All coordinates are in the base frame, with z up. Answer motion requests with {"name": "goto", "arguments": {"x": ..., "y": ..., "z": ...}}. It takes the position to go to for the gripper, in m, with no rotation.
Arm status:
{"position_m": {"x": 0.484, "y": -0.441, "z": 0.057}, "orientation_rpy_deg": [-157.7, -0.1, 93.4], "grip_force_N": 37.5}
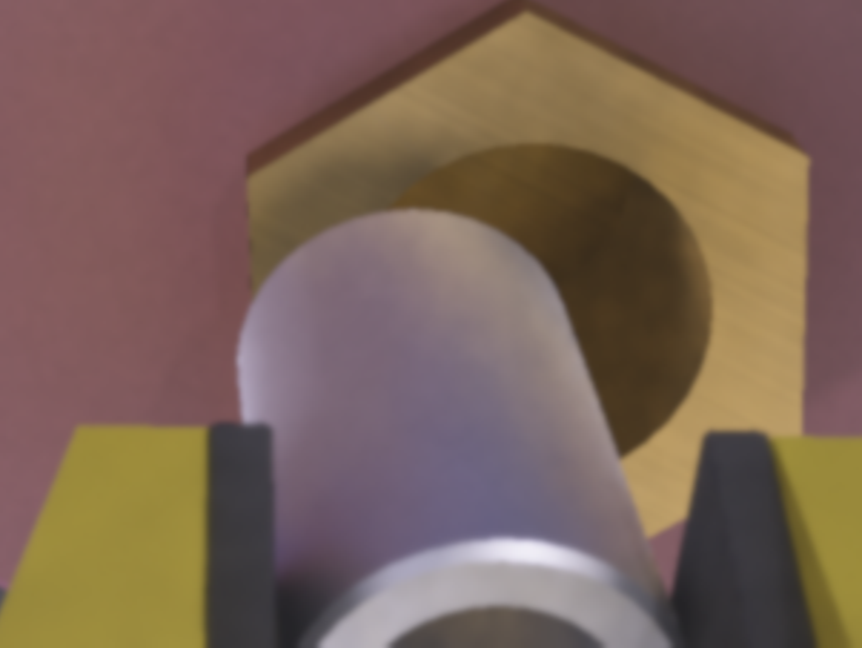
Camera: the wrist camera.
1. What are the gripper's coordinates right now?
{"x": 0.484, "y": -0.441, "z": 0.057}
